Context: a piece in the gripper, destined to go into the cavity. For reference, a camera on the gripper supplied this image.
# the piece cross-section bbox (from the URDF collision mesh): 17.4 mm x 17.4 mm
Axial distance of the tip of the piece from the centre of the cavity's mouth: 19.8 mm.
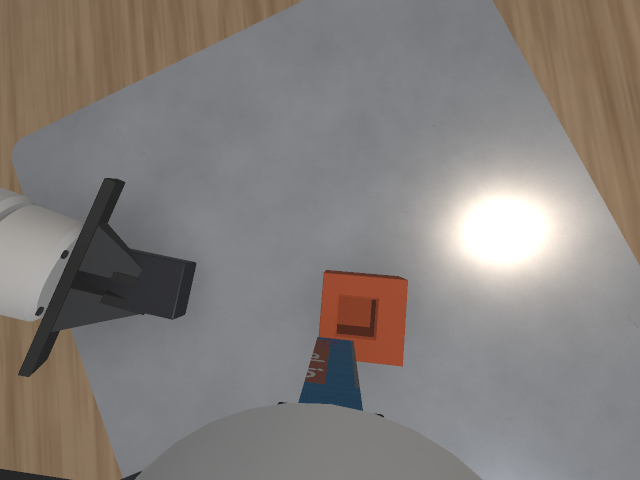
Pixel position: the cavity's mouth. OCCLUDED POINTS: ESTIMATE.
(356, 317)
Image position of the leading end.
(334, 356)
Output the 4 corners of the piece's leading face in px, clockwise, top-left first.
(319, 338), (351, 341), (349, 374), (316, 371)
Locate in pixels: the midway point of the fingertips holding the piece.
(328, 424)
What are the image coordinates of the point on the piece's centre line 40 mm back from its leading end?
(331, 395)
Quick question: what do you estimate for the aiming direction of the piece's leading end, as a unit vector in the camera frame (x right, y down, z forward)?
[0.08, 0.07, 0.99]
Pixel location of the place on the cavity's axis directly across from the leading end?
(358, 325)
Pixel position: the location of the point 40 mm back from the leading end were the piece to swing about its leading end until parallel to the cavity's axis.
(331, 395)
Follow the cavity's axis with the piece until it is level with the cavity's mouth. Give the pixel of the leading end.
(335, 344)
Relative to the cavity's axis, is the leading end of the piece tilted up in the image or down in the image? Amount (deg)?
0°
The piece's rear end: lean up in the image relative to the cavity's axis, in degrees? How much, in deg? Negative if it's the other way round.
0
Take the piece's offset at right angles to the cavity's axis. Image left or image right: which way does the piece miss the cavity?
Image left
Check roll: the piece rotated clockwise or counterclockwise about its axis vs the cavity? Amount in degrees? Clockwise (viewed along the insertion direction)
0°
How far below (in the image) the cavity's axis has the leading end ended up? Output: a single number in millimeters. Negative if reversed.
+14.9
